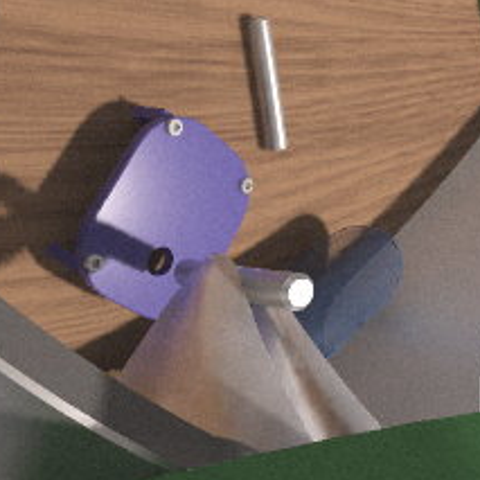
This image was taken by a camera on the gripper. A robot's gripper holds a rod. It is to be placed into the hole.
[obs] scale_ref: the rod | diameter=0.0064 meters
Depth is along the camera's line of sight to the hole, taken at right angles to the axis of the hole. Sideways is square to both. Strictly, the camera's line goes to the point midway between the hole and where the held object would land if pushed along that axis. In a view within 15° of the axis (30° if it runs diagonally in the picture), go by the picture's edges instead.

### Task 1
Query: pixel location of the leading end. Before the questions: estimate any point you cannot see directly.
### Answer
[185, 272]
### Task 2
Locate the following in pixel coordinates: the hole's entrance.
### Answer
[160, 261]
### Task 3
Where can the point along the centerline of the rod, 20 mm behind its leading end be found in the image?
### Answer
[235, 282]
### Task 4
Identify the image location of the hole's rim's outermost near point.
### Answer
[148, 257]
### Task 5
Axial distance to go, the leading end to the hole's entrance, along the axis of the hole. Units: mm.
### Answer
8.1 mm
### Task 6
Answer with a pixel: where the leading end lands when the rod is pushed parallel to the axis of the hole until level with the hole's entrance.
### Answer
[162, 263]
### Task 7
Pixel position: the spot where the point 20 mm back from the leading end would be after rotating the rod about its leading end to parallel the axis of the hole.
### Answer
[255, 297]
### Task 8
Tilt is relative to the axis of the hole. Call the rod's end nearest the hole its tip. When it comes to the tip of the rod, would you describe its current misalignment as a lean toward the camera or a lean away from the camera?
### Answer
Away
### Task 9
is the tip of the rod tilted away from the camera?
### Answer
yes
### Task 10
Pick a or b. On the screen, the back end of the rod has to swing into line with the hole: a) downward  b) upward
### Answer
a
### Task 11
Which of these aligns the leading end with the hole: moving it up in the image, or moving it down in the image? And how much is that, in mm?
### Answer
0.2 mm up
